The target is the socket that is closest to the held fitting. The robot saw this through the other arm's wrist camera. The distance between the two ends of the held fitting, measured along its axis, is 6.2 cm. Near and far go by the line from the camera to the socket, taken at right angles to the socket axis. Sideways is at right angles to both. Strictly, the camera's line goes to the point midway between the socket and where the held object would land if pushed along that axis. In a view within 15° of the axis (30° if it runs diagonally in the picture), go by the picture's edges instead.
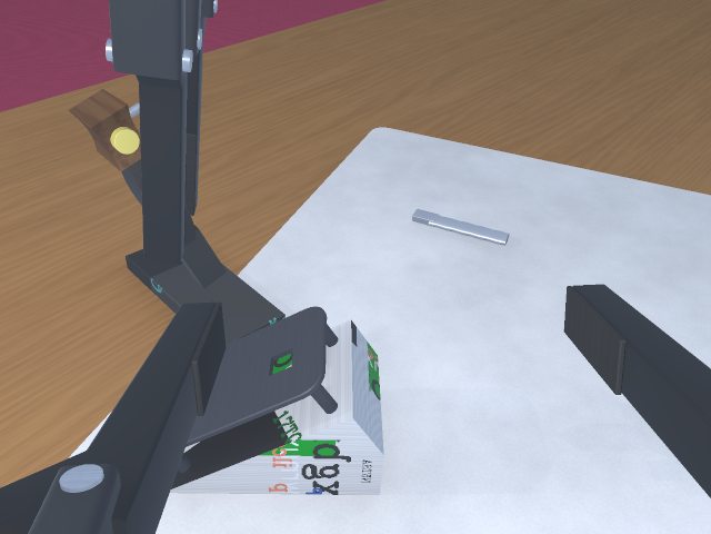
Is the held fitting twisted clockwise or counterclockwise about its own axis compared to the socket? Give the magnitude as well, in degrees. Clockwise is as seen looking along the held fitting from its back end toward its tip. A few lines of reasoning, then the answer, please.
Across its tip, its midline runs from [199, 283] to [220, 267]
Matched to the socket, that would run from [198, 279] to [222, 271]
So it's rolled about 34° counterclockwise
=> Counterclockwise, 34°

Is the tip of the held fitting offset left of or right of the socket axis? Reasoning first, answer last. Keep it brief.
Tip at [210, 275], socket at [281, 361]
Gap along the axis ≈ 43.3 mm
Pushed straight in, it lands at [284, 362]
Its miss has a component of 2.5 px right
Scale that way ≈ 2.92 px/mm
Offset = 2.5 / 2.92 = 0.9 mm
=> Right

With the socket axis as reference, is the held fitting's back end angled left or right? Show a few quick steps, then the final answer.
Tip at [210, 275]
50 mm back along its center line: [121, 144]
If it were straight, that would be at [102, 149]
The difference has a component of 17.9 px right
At about 3.71 px/mm, that's 17.9 / 3.71 = 4.8 mm
Its back end leans asin(4.8 / 50) = 6° that way, so its tip points left
=> Right

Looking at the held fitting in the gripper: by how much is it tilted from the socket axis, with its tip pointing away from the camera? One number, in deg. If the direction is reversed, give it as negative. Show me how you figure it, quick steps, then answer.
If it were straight, the held fitting would be seen about 65° from end-on
It's seen about 58° from end-on
Its back end leans 65 - 58 = 7° towards the camera, so its tip points away from the camera
=> 7

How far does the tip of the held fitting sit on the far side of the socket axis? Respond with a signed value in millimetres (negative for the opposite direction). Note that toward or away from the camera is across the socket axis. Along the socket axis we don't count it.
-1.8

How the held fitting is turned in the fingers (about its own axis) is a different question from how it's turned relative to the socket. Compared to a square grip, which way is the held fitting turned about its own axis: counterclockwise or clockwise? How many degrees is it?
Counterclockwise, 32°
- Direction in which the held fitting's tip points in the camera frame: [0.35, 0.71, 0.61]
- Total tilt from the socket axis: 9°
